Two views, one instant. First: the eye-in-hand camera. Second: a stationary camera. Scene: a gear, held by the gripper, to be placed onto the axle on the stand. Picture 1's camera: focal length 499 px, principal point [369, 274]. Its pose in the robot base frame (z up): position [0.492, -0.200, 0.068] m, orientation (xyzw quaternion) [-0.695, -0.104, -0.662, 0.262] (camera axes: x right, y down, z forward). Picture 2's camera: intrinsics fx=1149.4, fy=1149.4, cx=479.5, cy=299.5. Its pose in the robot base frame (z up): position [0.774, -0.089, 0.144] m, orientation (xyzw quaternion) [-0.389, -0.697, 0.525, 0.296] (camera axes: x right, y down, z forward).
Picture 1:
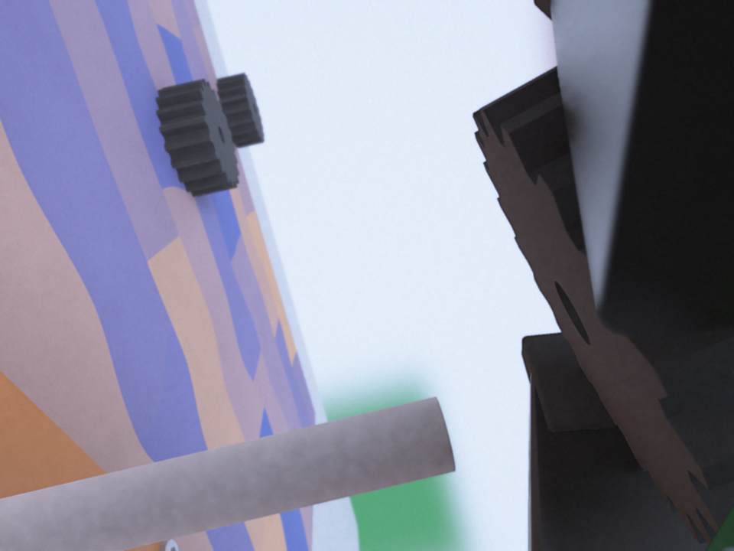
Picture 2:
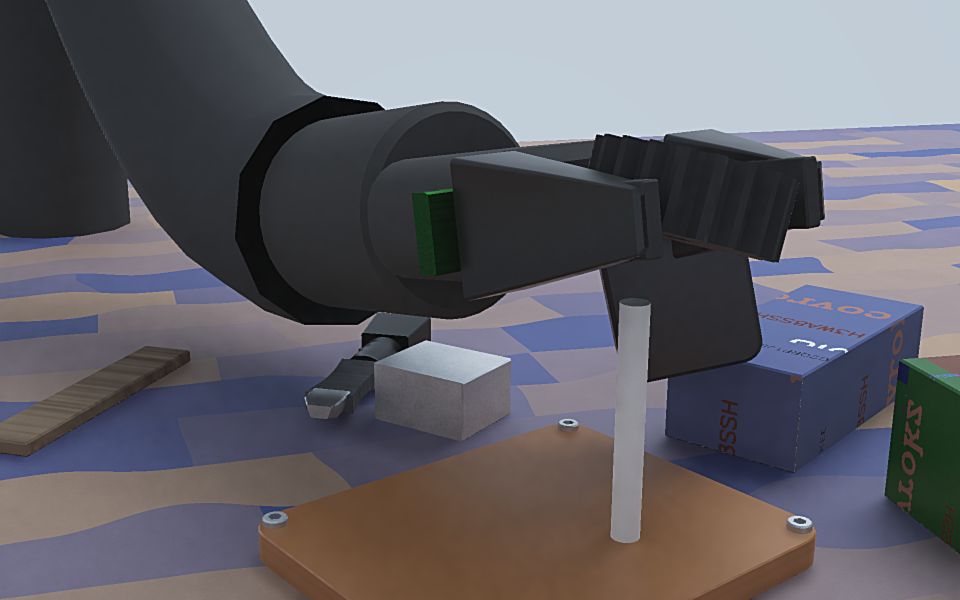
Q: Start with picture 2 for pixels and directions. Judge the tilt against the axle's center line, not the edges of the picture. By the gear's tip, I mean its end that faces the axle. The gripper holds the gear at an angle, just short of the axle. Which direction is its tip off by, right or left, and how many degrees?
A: Left, 12 degrees
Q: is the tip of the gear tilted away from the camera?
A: no
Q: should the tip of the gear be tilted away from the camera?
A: yes
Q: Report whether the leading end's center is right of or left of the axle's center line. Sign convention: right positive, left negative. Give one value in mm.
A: +8.3
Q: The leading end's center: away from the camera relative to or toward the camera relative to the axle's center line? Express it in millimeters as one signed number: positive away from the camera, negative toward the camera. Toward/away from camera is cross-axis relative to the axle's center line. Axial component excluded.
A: -2.0
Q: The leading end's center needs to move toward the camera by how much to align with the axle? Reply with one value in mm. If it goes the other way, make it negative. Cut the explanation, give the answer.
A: -2.0
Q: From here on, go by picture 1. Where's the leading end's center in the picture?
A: [571, 312]
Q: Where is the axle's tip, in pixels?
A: [445, 433]
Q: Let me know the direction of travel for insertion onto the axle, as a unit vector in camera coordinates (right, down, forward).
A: [-0.97, 0.23, -0.01]
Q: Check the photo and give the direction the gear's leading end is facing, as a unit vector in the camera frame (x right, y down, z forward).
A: [-0.88, 0.44, 0.20]
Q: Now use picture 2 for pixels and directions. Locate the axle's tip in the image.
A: [635, 302]
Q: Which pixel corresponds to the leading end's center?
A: [675, 237]
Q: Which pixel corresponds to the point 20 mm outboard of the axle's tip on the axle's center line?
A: [638, 215]
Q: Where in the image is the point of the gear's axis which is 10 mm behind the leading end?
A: [687, 193]
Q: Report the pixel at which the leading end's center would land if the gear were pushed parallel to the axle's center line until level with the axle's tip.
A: [672, 306]
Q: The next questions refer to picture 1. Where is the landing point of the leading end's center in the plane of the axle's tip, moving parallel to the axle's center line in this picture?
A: [422, 347]
